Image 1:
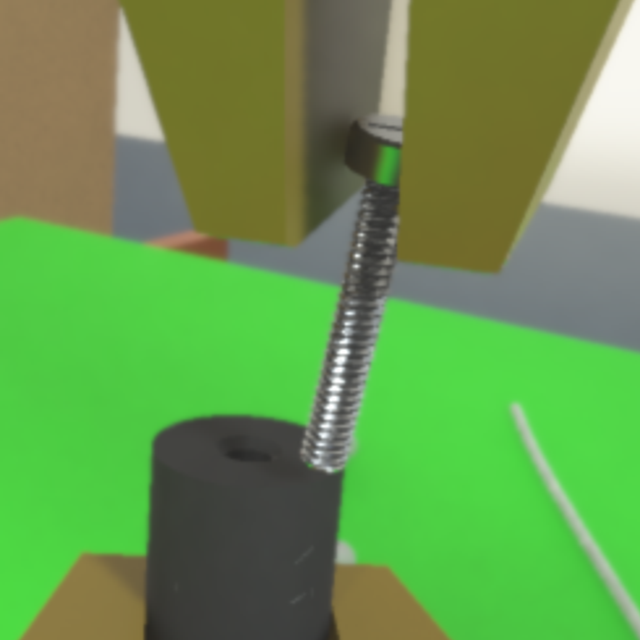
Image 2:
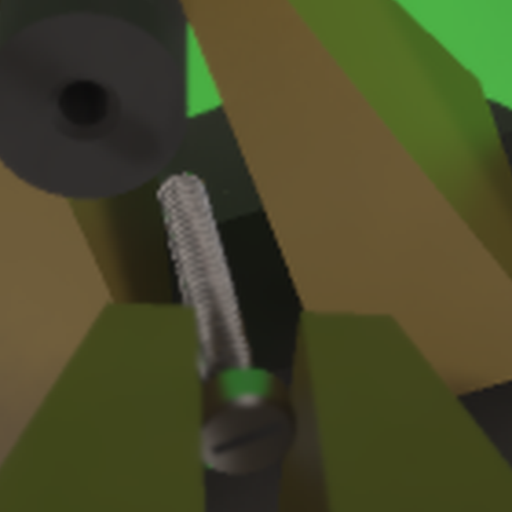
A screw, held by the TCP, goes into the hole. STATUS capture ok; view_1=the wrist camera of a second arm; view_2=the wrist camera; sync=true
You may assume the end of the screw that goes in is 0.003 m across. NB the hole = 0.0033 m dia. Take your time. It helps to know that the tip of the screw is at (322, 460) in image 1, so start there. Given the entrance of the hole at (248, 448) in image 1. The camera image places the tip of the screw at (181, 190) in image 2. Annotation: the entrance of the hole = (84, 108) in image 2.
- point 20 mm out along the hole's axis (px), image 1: (269, 154)
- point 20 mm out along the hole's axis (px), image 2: (67, 285)
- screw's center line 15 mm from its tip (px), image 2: (223, 353)
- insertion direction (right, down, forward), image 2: [-0.01, -0.41, 0.91]
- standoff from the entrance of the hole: 2.1 mm
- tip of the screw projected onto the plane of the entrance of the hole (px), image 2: (181, 174)
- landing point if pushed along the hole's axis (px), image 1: (320, 490)
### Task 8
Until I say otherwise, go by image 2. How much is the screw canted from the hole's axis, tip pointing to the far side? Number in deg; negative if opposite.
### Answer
-7
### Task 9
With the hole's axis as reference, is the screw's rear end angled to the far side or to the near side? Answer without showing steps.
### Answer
far side
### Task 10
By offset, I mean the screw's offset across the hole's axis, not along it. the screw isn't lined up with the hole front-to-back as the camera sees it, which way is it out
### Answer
back, away from the camera
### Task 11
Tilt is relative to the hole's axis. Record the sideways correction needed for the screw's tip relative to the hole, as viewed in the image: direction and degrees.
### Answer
Right, 9°
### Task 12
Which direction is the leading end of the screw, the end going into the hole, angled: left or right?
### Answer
left
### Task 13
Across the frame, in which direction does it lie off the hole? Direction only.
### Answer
right
